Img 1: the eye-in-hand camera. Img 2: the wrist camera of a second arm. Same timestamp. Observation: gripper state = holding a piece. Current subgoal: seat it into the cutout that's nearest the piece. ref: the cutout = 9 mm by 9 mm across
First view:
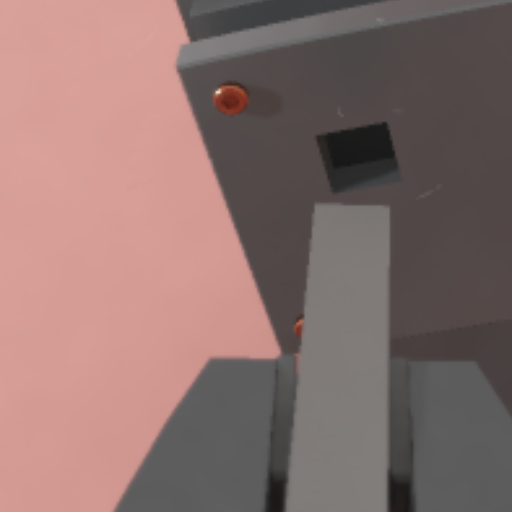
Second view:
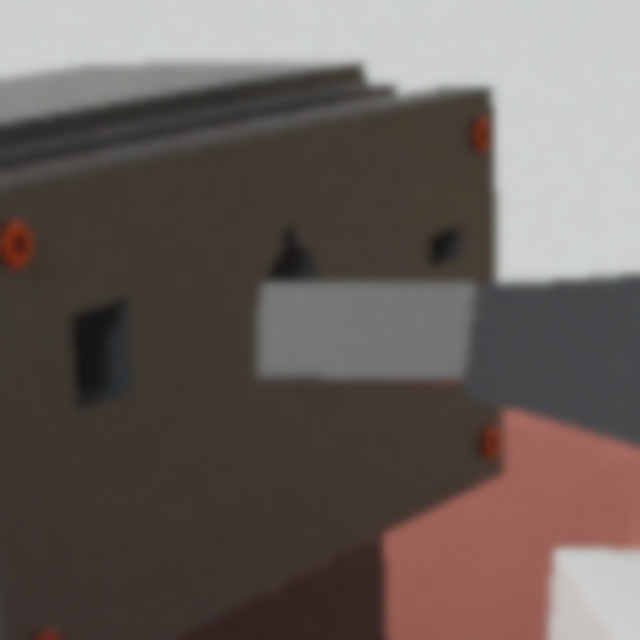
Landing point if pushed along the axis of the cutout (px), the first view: (353, 139)
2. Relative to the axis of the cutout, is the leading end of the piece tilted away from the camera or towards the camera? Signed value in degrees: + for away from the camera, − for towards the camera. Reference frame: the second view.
1
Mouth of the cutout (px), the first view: (359, 158)
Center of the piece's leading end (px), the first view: (351, 235)
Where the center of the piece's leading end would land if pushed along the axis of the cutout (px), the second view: (100, 322)
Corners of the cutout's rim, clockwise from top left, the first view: (315, 135), (387, 121), (402, 181), (332, 194)
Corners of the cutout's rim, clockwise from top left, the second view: (70, 314), (127, 298), (133, 391), (77, 411)
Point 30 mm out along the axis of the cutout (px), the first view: (356, 317)
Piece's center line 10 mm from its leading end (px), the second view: (383, 333)
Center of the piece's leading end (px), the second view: (283, 333)
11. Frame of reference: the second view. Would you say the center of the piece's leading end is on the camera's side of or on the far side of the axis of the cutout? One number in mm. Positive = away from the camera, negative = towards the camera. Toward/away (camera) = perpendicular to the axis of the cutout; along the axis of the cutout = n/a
-0.6
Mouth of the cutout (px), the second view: (102, 354)
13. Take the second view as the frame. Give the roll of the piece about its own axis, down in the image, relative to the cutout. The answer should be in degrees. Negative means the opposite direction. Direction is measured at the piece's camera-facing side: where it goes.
-14
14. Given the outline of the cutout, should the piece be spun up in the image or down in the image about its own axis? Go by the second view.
Down
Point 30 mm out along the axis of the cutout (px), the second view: (387, 374)
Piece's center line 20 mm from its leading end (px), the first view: (345, 352)
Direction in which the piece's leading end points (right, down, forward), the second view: [-0.84, -0.10, 0.53]
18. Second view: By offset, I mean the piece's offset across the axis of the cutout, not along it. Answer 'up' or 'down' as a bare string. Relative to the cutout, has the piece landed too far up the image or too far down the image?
up
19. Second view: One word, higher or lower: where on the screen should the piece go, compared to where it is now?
lower
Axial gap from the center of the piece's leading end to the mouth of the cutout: 19.7 mm
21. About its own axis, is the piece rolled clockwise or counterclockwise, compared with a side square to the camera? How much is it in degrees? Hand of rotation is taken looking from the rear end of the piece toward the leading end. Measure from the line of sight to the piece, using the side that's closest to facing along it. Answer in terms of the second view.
4° clockwise
